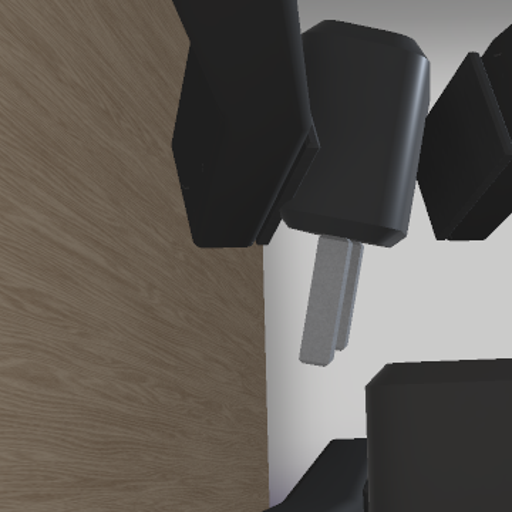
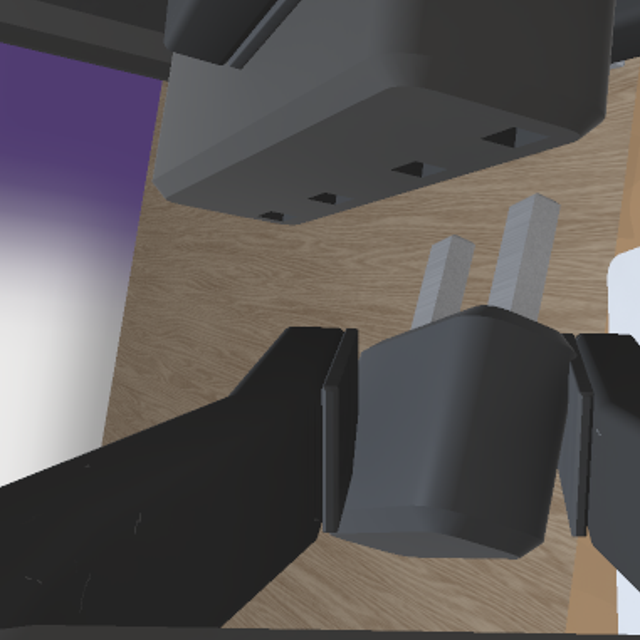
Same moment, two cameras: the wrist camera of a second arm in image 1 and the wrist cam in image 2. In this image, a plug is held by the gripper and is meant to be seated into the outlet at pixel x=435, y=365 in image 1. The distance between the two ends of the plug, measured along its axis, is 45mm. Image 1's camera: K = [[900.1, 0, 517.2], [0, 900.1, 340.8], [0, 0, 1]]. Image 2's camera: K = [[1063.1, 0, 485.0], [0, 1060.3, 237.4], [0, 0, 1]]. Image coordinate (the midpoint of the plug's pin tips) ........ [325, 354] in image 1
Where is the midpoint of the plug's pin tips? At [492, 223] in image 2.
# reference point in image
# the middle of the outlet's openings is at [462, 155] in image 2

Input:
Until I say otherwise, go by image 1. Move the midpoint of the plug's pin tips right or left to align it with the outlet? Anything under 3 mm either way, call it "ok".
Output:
right
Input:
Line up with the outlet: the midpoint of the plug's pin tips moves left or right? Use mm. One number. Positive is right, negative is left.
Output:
15.0
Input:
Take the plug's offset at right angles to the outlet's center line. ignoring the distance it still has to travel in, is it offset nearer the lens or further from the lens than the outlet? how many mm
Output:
further from the lens, 21.1 mm
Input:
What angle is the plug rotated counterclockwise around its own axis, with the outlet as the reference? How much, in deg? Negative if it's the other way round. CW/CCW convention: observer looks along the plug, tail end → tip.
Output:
2
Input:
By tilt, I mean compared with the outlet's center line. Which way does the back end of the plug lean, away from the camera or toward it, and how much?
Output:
Toward the camera, 9 degrees.
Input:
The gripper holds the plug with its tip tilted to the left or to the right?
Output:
The tip is tilted to the left.
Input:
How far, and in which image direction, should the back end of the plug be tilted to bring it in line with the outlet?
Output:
11° to the left
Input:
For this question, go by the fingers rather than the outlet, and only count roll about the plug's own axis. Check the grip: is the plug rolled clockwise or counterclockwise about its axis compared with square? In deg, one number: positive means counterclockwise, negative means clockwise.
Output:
-30
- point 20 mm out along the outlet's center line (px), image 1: [429, 211]
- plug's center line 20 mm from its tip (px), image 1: [347, 222]
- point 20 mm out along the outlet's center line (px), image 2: [444, 324]
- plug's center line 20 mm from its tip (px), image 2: [461, 357]
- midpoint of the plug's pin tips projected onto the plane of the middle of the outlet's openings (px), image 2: [494, 204]
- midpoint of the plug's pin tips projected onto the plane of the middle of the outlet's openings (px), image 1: [325, 372]
